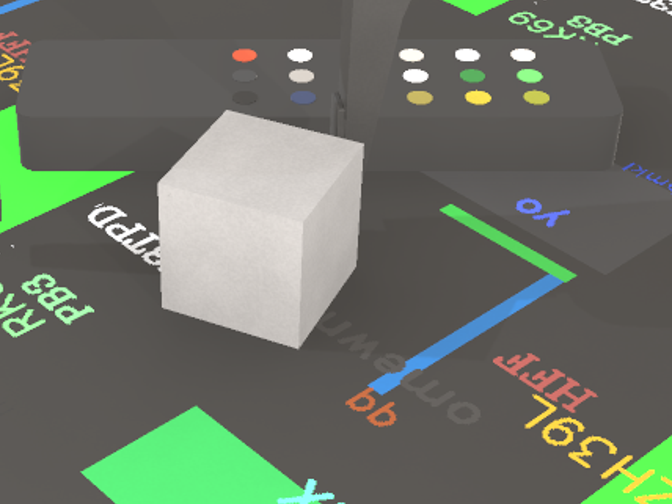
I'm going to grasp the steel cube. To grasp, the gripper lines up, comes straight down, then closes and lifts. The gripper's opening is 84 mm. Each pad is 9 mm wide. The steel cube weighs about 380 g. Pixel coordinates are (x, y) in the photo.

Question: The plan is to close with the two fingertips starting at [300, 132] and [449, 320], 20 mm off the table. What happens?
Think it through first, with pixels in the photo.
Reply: Way in: clear.
The fingers overlap it by 16 mm from their tips.
They only catch its edge, so the first finger pushes it aside.
Answer: A finger catches its edge, and pushes it aside.
